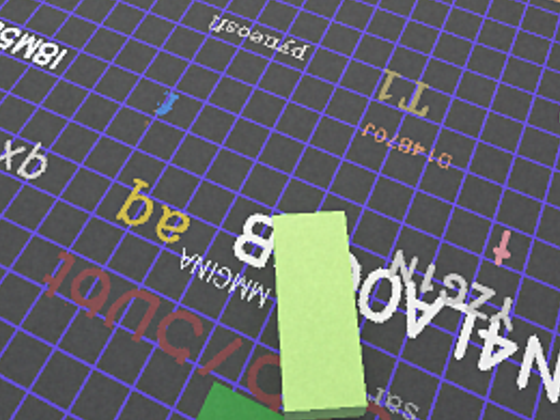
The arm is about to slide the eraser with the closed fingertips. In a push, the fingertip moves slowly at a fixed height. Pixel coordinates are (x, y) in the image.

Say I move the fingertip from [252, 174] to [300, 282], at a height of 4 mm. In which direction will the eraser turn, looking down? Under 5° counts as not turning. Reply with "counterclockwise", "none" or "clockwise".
none
